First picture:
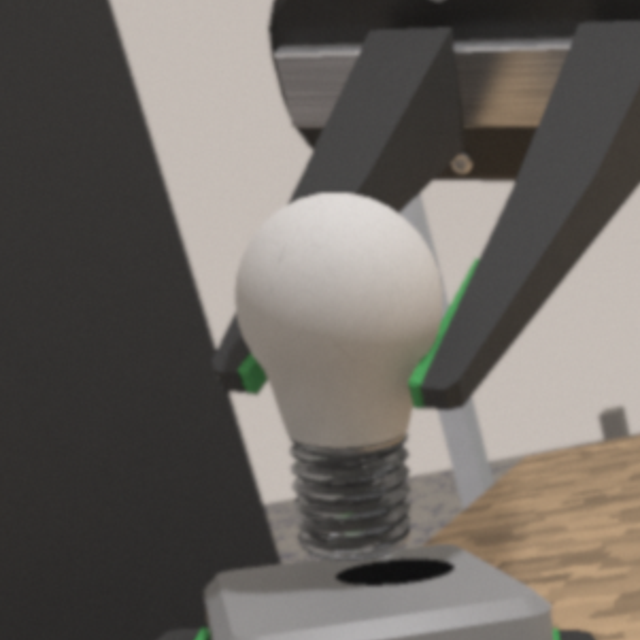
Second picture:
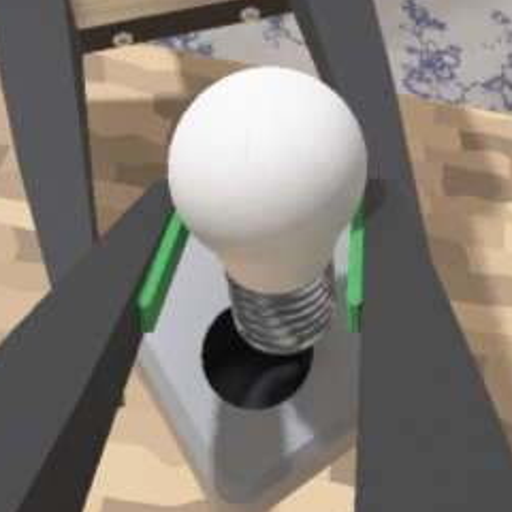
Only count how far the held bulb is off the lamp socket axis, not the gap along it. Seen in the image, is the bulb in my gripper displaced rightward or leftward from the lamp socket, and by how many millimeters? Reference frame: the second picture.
Rightward, 3.8 mm
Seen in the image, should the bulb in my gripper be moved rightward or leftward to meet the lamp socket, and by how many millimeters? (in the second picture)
Leftward, 3.8 mm
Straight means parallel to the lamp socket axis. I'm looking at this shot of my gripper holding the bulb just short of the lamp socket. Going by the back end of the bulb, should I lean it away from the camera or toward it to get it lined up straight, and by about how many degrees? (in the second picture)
Toward the camera, 11.7°
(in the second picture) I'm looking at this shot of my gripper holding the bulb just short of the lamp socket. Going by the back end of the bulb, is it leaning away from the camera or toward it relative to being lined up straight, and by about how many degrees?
Away from the camera, 11.7°
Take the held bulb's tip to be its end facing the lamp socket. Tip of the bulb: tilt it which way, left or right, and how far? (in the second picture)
7.2° to the left
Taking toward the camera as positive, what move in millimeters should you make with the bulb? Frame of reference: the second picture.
5.0 mm
